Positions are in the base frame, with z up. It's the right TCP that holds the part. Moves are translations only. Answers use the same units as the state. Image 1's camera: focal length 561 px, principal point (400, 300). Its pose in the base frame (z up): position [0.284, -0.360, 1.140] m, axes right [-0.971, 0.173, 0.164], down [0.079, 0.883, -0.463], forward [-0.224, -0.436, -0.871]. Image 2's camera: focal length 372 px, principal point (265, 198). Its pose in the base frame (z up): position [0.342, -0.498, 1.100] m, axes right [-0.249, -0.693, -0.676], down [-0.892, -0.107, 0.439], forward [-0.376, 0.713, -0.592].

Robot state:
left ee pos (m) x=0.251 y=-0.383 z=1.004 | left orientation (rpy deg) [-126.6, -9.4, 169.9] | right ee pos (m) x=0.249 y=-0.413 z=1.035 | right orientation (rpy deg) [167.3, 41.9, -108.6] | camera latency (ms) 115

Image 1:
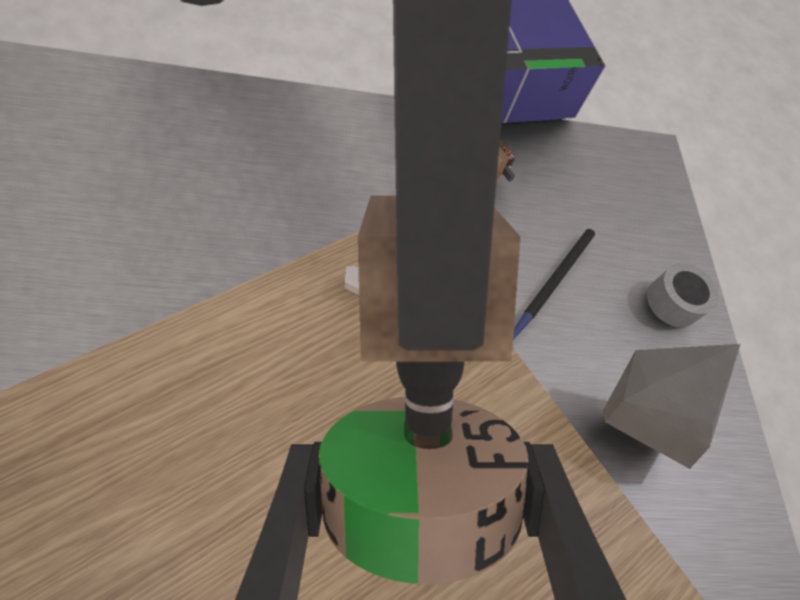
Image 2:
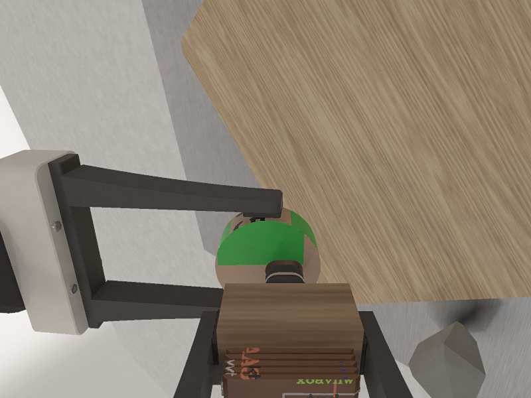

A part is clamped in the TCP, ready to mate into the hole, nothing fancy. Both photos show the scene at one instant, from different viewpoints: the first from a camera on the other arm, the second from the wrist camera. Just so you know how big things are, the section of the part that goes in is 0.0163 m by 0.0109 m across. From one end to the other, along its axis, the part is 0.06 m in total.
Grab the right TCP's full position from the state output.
x=0.249 y=-0.413 z=1.035
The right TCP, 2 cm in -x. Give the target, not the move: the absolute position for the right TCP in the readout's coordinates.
x=0.229 y=-0.413 z=1.035
